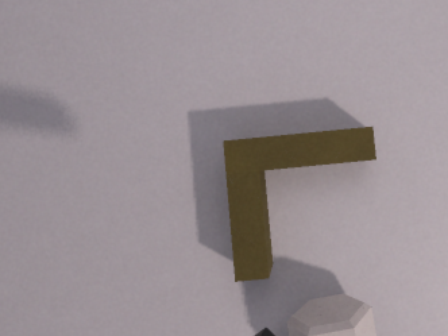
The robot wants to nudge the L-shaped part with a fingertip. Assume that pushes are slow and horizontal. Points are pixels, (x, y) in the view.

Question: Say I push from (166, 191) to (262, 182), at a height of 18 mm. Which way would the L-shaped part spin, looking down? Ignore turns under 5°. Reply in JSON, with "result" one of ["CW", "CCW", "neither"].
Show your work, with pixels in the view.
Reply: In the view, it goes mostly right.
The center of mass is at (279, 178).
The push's line passes through the center of mass.
Pushing right, through the center of mass, slides it with almost no turn.
Answer: {"result": "neither"}
